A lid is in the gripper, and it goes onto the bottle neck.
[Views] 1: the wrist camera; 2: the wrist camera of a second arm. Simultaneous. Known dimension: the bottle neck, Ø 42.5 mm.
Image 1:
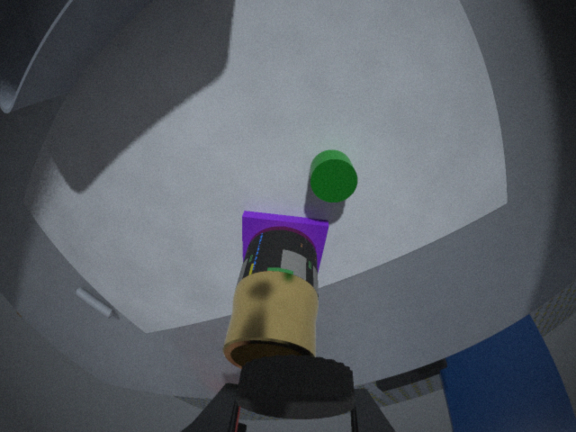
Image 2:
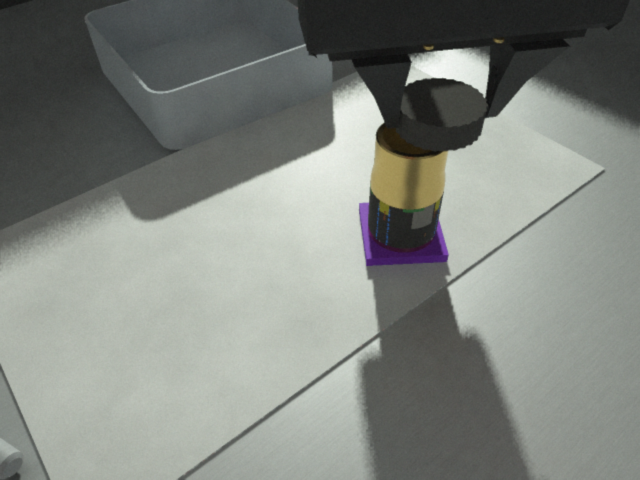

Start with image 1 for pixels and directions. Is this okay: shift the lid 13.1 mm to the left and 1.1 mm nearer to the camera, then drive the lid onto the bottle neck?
Yes. It's already straight, so go ahead.
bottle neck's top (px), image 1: (268, 361)
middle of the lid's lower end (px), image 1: (296, 377)
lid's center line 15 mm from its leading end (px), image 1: (294, 408)
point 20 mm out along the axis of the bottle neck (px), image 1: (263, 401)
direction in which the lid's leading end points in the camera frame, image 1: [0.06, -0.53, 0.84]
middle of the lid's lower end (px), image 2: (437, 124)
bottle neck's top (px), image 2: (412, 135)
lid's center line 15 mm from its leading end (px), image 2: (441, 101)
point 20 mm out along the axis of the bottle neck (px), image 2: (416, 104)
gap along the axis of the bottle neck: 6.6 mm
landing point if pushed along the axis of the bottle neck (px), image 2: (435, 134)
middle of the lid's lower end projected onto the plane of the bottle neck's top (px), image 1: (297, 364)
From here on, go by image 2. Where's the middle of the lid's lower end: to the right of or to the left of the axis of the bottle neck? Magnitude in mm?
right, 12.9 mm
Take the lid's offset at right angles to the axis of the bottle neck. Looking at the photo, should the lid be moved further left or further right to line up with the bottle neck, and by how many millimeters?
Further left, 12.9 mm
